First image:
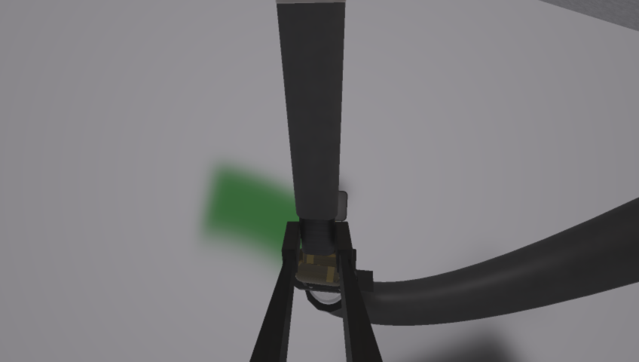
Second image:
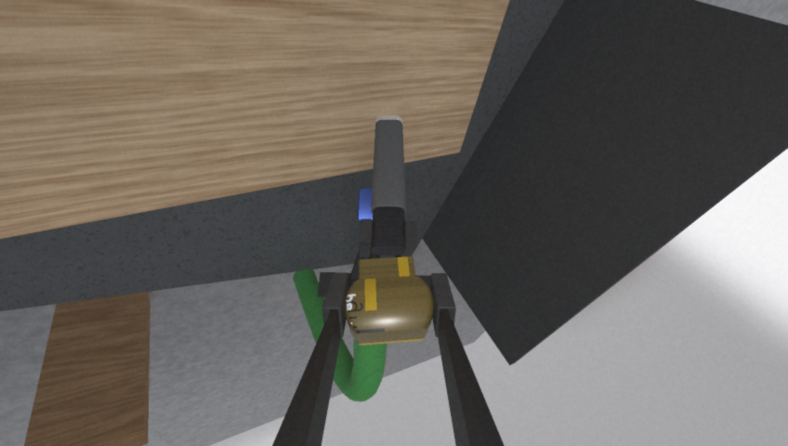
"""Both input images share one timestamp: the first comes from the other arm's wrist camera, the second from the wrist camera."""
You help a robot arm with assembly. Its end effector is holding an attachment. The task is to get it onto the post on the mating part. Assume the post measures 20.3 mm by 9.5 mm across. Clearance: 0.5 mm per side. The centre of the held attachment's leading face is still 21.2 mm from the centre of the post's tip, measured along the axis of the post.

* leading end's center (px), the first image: (322, 246)
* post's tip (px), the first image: (318, 248)
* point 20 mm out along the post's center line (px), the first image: (318, 268)
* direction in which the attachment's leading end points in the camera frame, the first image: [0.05, -0.81, -0.59]
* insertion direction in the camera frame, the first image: [-0.02, -0.81, -0.58]
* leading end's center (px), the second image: (386, 265)
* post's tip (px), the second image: (388, 251)
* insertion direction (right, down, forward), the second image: [-0.01, -0.79, 0.62]
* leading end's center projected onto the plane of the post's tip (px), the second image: (386, 231)
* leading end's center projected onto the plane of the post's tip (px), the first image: (322, 226)

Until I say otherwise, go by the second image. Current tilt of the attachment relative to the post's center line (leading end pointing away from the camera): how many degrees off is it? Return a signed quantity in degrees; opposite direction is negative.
0

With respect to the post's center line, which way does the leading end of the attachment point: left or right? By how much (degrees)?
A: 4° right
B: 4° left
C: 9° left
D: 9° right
B

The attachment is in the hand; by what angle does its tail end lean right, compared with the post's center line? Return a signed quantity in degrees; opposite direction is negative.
4

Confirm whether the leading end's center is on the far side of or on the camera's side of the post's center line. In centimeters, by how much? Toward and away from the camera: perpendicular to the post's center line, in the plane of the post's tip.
camera's side, 1.93 cm

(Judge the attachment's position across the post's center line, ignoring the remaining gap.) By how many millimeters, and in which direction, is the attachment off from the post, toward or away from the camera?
19.3 mm toward the camera

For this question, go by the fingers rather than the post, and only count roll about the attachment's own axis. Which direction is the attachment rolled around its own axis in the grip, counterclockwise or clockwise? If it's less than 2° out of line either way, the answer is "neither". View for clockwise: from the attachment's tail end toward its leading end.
neither

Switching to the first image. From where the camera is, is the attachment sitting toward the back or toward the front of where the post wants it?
back
